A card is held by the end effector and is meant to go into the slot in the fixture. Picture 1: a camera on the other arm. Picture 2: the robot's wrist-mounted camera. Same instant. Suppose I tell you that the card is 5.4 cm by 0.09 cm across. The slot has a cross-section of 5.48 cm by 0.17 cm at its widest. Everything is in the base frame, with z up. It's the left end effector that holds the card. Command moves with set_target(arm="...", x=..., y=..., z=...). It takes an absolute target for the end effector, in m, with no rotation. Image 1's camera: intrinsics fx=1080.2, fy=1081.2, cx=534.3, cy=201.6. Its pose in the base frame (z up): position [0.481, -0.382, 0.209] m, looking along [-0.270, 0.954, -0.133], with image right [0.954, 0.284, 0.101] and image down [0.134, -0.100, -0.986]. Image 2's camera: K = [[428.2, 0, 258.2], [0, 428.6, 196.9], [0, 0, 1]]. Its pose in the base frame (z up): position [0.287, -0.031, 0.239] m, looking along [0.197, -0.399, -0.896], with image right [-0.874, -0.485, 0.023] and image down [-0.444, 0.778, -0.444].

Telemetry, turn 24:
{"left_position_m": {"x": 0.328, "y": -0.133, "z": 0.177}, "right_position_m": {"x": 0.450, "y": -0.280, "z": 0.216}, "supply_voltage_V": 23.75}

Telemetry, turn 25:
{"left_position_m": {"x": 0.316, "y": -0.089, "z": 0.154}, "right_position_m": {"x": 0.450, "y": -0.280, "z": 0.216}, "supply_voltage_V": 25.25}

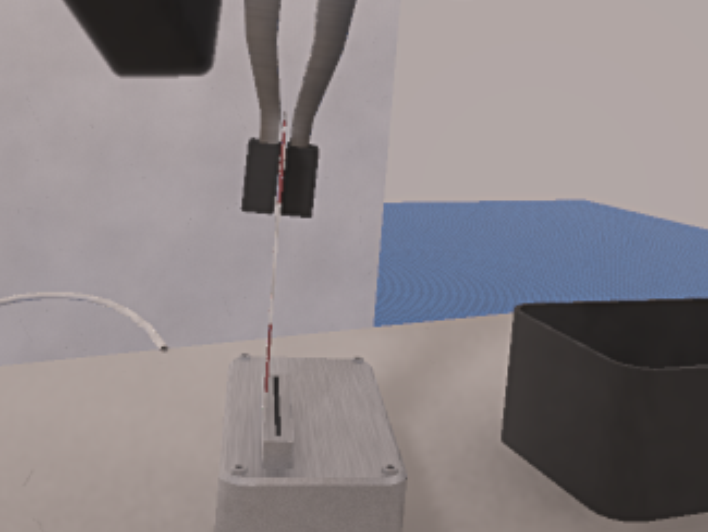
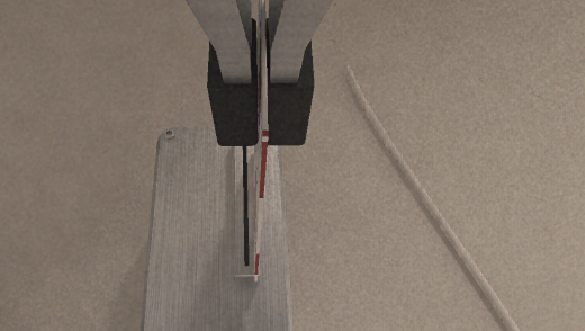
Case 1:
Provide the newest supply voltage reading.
25.25 V
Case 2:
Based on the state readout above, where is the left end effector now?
{"x": 0.316, "y": -0.089, "z": 0.154}
